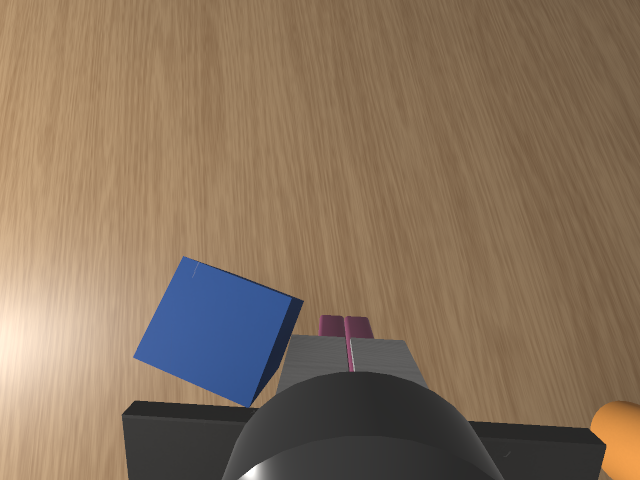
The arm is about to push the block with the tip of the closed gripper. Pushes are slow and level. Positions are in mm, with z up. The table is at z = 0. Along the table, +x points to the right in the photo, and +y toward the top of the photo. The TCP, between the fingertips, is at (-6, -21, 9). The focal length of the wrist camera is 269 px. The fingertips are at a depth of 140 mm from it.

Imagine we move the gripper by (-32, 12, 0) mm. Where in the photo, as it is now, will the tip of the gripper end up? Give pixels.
(281, 310)

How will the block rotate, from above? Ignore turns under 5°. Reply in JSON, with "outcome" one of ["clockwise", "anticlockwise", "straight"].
{"outcome": "anticlockwise"}
